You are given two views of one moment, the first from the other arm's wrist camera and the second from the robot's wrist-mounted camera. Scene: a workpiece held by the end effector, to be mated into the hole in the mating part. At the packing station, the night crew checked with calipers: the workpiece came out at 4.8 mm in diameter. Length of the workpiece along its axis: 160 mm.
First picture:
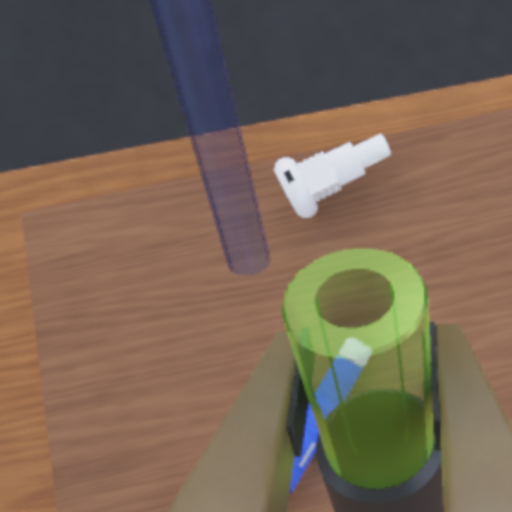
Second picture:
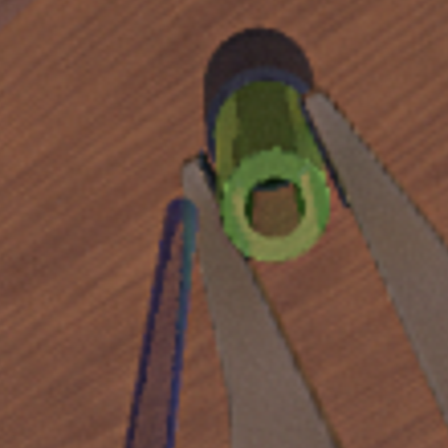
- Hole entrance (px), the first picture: (354, 297)
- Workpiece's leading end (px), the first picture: (249, 262)
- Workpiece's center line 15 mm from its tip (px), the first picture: (217, 141)
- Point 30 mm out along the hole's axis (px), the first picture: (307, 27)
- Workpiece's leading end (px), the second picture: (181, 214)
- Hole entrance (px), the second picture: (275, 208)
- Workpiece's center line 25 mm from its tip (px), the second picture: (174, 265)
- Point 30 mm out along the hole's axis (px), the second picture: (287, 297)
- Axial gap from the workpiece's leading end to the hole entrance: 0 mm
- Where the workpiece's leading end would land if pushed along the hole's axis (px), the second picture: (181, 213)
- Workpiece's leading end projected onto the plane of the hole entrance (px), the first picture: (250, 264)
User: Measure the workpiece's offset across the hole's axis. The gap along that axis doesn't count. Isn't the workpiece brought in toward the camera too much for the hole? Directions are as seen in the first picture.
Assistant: No
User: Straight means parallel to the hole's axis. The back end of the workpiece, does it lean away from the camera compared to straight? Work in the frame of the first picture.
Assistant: Yes
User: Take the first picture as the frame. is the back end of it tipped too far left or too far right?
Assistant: right
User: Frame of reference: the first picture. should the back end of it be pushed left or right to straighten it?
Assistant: left
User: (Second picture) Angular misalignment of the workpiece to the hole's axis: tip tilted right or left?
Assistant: Right
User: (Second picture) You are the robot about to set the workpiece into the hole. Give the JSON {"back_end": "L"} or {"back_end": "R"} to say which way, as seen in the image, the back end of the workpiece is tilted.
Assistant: {"back_end": "L"}
